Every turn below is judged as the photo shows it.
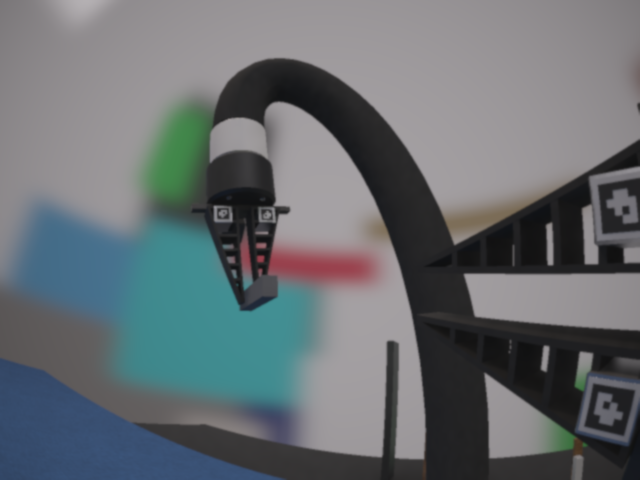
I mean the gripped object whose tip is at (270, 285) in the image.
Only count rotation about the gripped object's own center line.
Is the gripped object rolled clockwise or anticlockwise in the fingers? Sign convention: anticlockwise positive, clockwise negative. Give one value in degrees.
-6

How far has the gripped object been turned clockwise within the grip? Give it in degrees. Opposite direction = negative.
6
